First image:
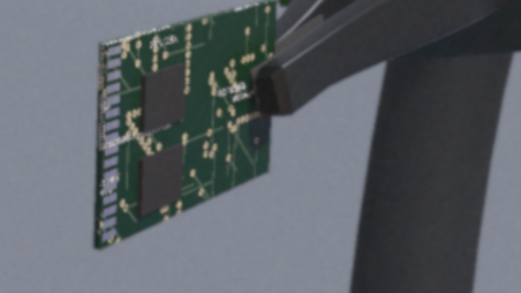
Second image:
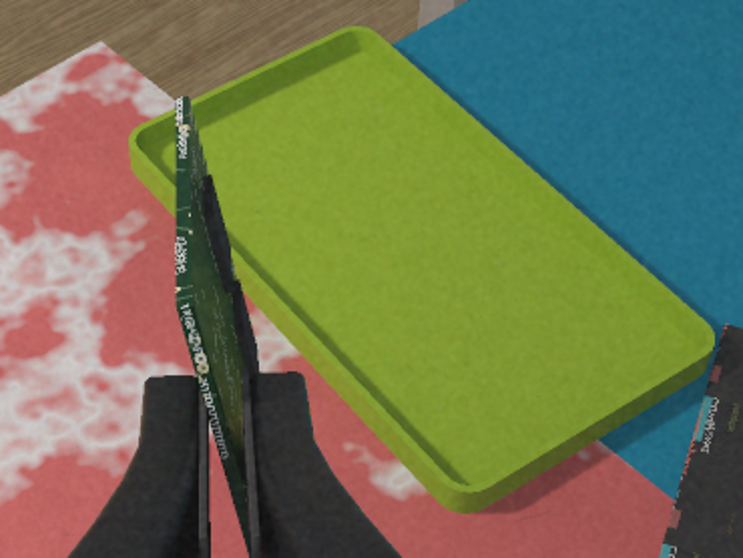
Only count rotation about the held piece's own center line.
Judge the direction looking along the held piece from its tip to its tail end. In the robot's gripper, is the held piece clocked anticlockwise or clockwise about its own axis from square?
clockwise

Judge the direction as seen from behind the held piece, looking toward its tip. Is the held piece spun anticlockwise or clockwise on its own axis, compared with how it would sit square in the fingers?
anticlockwise

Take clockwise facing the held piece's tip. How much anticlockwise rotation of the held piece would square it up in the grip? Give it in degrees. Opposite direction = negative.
+12

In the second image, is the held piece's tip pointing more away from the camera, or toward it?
away
